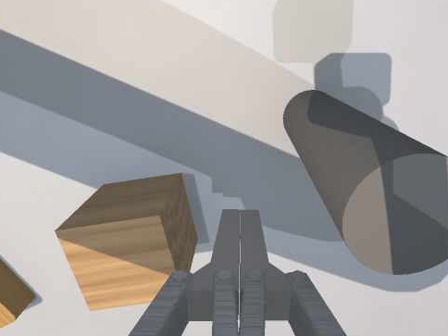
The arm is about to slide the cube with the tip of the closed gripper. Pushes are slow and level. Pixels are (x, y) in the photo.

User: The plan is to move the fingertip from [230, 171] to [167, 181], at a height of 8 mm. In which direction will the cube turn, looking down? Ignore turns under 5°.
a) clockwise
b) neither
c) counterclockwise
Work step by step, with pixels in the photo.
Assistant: In the photo, it goes mostly left.
The center of mass is at [139, 235]. Projected to the push's height, it's at [149, 218].
The push's line passes above the center of mass.
Pushing left, above the center of mass, turns it counterclockwise.
Answer: c
